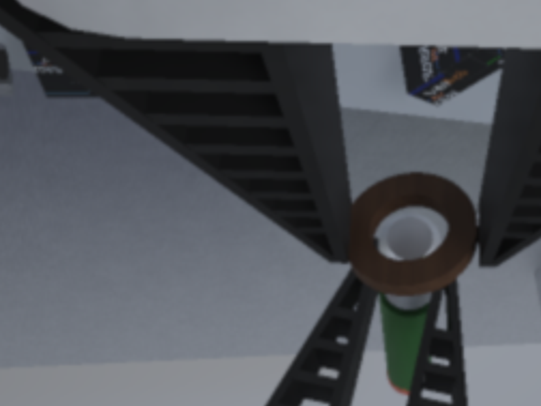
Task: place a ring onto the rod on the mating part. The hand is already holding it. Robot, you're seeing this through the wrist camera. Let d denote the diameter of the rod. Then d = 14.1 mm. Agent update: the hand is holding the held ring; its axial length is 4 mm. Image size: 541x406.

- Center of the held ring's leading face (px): [411, 238]
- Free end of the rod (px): [409, 238]
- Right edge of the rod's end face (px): [433, 238]
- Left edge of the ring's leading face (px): [346, 243]
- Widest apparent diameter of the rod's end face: 46 px
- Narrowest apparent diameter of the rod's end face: 43 px
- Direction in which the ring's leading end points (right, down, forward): [0.14, 0.53, 0.83]
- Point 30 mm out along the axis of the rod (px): [410, 177]
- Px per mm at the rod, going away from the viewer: 4.1
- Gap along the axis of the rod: 15.0 mm
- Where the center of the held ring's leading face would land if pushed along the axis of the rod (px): [411, 264]
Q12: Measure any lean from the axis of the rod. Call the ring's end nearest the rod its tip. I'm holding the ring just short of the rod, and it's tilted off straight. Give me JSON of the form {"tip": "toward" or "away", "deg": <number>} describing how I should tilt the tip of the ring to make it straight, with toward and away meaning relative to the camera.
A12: {"tip": "away", "deg": 12}
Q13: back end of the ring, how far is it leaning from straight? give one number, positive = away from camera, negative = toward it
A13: +12°
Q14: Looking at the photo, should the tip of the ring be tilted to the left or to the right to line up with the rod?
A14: To the left.
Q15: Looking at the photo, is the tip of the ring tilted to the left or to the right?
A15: To the right.
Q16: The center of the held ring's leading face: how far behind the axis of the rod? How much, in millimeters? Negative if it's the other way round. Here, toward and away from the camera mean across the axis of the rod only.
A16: -6.2
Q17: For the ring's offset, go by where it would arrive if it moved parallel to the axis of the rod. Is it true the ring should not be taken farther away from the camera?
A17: No
